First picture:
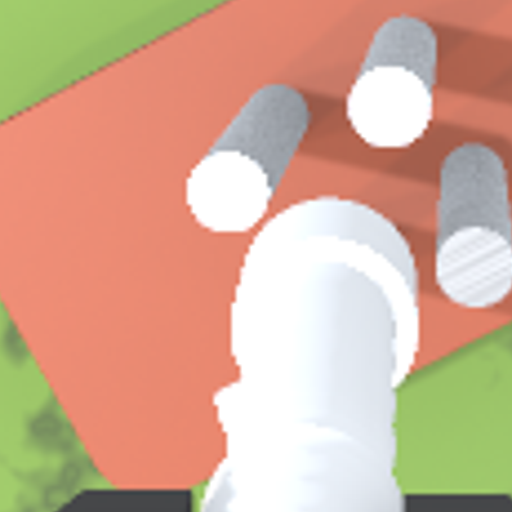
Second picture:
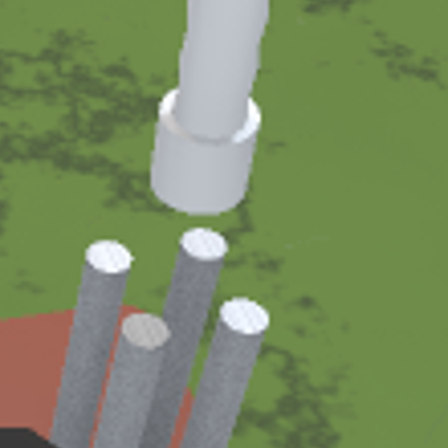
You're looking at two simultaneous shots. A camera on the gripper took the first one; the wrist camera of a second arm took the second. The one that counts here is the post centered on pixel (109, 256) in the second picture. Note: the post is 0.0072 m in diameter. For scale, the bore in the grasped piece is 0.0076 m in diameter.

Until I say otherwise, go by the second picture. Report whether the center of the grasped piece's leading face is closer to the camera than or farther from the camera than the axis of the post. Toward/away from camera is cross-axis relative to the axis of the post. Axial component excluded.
Closer

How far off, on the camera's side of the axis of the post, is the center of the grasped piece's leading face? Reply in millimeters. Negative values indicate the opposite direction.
2.3

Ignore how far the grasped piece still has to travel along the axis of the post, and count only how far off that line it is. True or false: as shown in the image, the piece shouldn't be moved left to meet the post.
False

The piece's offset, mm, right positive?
10.5 mm

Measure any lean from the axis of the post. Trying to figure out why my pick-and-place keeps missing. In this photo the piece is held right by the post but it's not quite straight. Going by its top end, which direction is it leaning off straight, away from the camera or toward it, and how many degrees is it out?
Toward the camera, 2°

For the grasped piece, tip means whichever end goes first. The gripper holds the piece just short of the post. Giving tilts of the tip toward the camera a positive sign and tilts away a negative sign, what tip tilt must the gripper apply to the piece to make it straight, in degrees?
+2°
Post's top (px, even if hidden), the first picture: x=315, y=351
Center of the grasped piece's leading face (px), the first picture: x=329, y=282
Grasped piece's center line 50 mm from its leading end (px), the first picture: x=306, y=492
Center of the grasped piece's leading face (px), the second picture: x=197, y=183
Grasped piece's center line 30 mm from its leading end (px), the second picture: x=225, y=23
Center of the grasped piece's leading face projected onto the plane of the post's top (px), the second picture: x=171, y=281
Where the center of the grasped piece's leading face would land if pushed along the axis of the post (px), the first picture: x=342, y=237

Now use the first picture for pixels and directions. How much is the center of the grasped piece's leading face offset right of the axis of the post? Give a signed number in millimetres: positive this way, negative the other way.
2.5

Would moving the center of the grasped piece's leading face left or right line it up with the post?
Left
